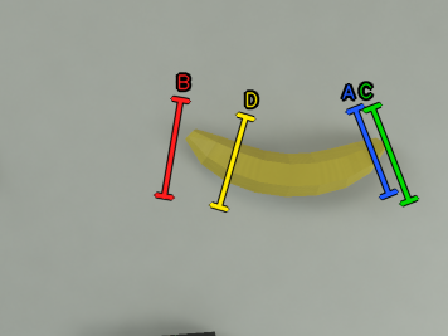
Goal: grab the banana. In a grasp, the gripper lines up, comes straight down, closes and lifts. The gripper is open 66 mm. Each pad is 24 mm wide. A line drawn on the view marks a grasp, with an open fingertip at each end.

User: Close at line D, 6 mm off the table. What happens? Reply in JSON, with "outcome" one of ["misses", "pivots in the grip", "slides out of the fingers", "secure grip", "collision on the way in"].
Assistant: {"outcome": "secure grip"}
